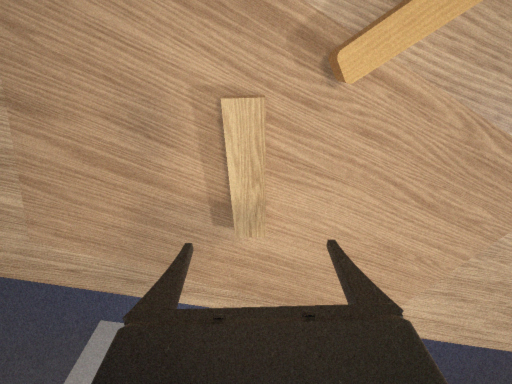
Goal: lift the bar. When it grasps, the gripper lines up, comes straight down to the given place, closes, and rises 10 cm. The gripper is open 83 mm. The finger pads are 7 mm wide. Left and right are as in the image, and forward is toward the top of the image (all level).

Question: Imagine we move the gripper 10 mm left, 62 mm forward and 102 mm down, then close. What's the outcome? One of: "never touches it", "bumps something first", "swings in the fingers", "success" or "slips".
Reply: success
